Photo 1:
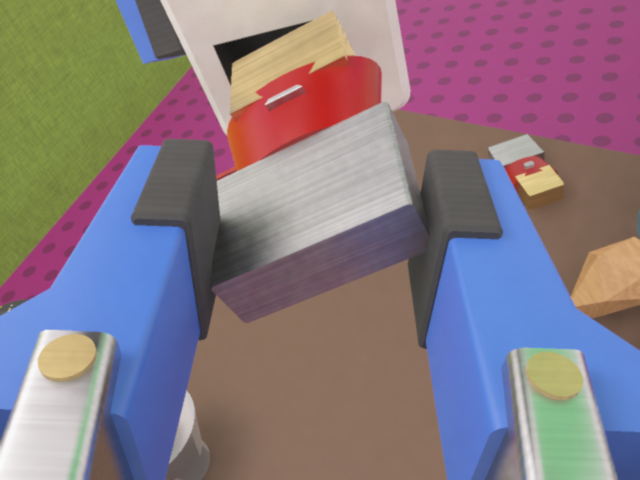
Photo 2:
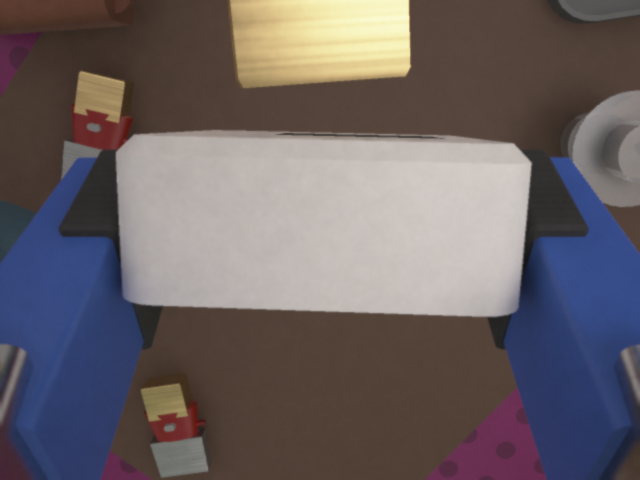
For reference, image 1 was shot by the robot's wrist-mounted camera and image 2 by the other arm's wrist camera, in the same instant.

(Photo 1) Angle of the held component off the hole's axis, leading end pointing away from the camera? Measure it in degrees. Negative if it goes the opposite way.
+6
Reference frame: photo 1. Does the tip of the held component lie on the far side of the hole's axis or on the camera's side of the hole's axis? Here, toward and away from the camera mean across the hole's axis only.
camera's side
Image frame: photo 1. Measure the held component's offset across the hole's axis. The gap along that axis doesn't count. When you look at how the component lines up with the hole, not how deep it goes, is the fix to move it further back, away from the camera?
Yes
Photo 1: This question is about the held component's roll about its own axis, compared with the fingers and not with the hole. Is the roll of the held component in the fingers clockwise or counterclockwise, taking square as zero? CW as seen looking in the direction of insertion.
counterclockwise
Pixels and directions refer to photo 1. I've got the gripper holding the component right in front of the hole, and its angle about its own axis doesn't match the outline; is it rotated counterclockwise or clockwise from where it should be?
It's rotated 12° counterclockwise from where it should be.
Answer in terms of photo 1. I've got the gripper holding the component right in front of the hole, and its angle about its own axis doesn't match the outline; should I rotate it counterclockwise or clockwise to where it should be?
Rotate it 12° clockwise.
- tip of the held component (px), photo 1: [297, 62]
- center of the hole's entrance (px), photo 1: [274, 60]
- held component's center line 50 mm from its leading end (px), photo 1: [316, 226]
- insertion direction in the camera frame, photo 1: [-0.02, -0.75, 0.66]
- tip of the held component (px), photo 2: [318, 82]
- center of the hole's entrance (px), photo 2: [358, 135]
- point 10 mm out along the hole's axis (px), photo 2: [361, 64]
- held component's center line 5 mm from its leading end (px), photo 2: [316, 44]
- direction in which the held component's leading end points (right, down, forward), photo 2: [0.07, 0.96, 0.26]
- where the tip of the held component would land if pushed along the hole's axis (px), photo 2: [317, 135]
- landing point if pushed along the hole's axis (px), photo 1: [297, 44]
